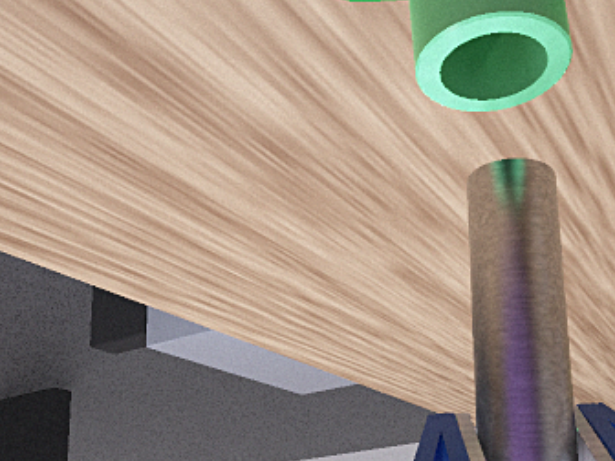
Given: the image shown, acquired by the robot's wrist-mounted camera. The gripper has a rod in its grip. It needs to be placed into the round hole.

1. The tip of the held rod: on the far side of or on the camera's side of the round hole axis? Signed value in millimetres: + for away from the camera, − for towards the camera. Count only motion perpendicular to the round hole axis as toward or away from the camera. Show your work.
Tip at (510, 180), round hole at (493, 68)
Gap along the axis ≈ 6.5 mm
Pushed straight in, it lands at (506, 146)
Its miss has a component of 78.3 px away from the camera
Scale that way ≈ 3.62 px/mm
Offset = 78.3 / 3.62 = 21.6 mm
Answer: 21.6
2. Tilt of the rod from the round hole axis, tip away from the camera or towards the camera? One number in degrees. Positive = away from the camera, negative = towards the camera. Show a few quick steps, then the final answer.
If it were straight, the rod would be seen about 63° from end-on
It's seen about 62° from end-on
Its back end leans 63 - 62 = 1° towards the camera, so its tip points away from the camera
Answer: 1
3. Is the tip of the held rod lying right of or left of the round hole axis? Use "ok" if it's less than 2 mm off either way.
ok
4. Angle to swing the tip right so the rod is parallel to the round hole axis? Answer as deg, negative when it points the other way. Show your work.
Tip at (510, 180)
30 mm back along its center line: (521, 357)
If it were straight, that would be at (533, 357)
The difference has a component of 12.1 px left
At about 6.66 px/mm, that's 12.1 / 6.66 = 1.8 mm
Its back end leans asin(1.8 / 30) = 3° that way, so its tip points right
Answer: -3
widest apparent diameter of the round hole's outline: 110 px
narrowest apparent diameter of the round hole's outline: 65 px
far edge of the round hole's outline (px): (497, 98)
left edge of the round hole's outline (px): (440, 78)
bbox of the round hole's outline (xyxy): [439, 32, 548, 100]
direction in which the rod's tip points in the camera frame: [-0.01, -0.95, 0.30]
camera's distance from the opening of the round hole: 11.5 cm
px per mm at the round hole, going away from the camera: 4.3
